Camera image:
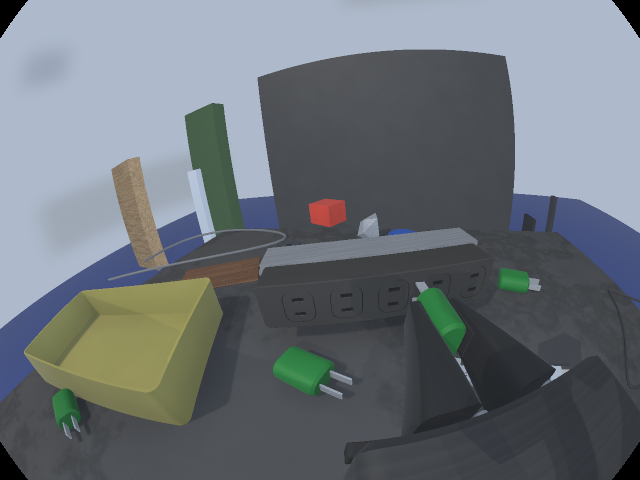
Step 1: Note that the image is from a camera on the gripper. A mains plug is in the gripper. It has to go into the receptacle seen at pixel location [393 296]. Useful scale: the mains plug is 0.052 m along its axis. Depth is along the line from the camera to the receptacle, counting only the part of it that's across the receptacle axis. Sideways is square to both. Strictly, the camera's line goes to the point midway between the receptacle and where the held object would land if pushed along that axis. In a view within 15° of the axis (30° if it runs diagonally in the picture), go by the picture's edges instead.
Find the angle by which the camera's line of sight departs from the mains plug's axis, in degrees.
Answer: 41 deg
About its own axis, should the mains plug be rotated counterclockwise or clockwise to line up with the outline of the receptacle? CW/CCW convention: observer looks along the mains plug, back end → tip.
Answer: counterclockwise
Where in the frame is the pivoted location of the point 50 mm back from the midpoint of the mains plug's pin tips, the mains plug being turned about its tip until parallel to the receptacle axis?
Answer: (448, 343)
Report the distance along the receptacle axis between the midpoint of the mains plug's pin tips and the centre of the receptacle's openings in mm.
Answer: 7.5 mm
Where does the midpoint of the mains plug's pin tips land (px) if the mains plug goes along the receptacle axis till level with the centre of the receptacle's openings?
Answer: (414, 284)
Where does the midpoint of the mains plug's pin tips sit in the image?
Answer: (417, 290)
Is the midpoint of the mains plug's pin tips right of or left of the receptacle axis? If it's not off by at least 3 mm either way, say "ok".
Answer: right
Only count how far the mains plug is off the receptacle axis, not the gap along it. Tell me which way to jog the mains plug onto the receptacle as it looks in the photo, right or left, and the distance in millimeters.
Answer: Left, 16.7 millimeters
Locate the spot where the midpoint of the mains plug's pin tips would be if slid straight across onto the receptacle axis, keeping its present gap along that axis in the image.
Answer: (396, 303)
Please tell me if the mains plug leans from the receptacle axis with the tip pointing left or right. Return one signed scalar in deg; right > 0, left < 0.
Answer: 1
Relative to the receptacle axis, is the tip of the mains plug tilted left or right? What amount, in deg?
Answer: right, 1 deg
